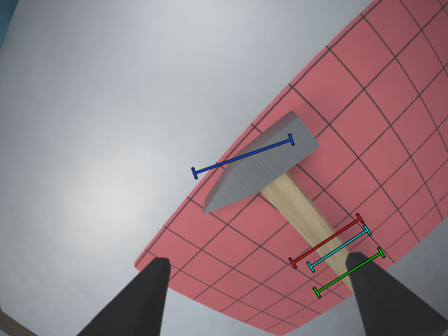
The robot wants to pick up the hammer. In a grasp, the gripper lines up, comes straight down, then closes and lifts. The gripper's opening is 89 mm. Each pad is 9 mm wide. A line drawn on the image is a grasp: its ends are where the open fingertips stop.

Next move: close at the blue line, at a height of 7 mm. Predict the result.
A finger hits the hammer on the way in.
